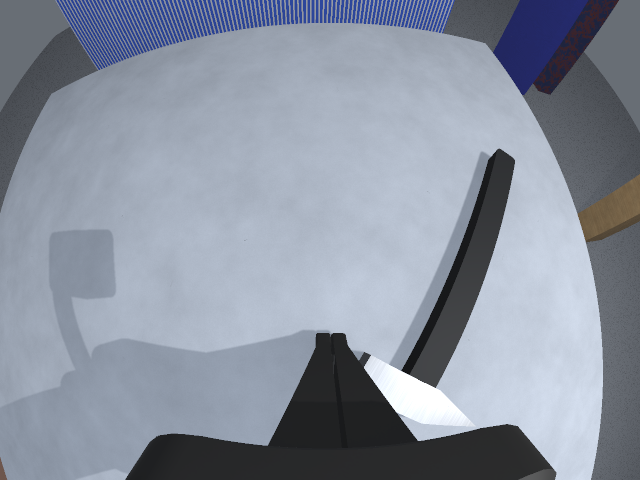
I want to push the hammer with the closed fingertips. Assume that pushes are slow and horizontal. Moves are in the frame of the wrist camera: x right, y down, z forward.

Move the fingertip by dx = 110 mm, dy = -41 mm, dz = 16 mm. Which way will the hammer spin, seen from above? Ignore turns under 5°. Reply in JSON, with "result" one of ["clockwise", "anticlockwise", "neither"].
{"result": "clockwise"}

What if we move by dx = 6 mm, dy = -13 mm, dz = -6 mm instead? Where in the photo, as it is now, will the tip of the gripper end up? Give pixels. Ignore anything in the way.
(341, 331)

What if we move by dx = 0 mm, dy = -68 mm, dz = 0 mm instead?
(330, 241)

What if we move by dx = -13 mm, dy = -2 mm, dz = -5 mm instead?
(309, 347)
